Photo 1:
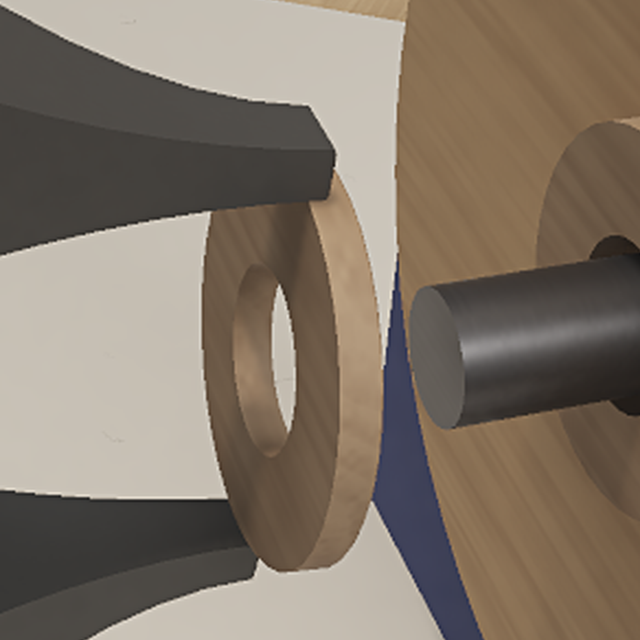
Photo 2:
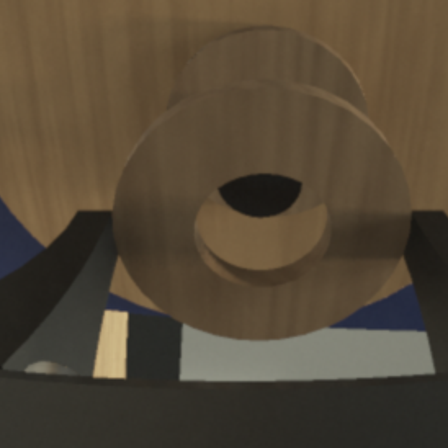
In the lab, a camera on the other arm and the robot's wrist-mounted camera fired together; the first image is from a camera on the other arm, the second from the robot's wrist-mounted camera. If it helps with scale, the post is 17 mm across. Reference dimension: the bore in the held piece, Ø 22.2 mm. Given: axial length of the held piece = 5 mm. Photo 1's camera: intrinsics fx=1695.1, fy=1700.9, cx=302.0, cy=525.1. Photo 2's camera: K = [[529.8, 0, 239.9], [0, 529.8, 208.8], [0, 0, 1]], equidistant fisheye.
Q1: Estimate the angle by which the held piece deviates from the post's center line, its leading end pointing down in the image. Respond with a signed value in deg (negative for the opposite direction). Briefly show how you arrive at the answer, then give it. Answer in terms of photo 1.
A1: Leading end at (302, 357)
10 mm back along its center line: (220, 363)
If it were straight, that would be at (219, 371)
The difference has a component of 8.0 px up in the image
At about 8.87 px/mm, that's 8.0 / 8.87 = 0.9 mm
Its back end leans asin(0.9 / 10) = 5° that way, so its leading end points down in the image
Answer: +5

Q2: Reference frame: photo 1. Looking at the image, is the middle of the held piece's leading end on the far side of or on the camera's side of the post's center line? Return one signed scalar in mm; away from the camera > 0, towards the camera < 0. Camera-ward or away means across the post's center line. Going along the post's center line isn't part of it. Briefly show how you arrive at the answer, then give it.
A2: Photo 1: leading end at (302, 357), post at (435, 358)
Photo 2: leading end at (262, 218), post at (258, 181)
Let g be the gap along the axis, d the offset away from photo 1's camera, and s the offset downward in photo 1
s ≈ -2.6 mm
In photo 1 it looks 15.0 mm out along the axis: 0.93 g + 0.36 d = 15.0
In photo 2 it looks 6.0 mm out along the axis: 0.5 g - 0.59 d + 0.64 s = 6.0
Solving: g = 15.9 mm, d = 0.5 mm
Answer: +0.5

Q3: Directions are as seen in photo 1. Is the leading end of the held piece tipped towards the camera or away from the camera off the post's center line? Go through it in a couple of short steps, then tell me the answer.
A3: Leading end at (302, 357)
10 mm back along its center line: (220, 363)
If it were straight, that would be at (219, 371)
The difference has a component of 1.2 px towards the camera
At about 2.1 px/mm, that's 1.2 / 2.1 = 0.6 mm
Its back end leans asin(0.6 / 10) = 3° that way, so its leading end points away from the camera
Answer: Away
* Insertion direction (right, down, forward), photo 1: [0.95, -0.18, 0.27]
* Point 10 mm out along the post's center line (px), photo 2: (254, 208)
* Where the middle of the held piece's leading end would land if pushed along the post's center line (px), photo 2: (267, 172)
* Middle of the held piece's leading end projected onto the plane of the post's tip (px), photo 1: (430, 336)

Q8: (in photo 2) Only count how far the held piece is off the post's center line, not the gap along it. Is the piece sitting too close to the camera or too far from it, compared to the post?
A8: Too close
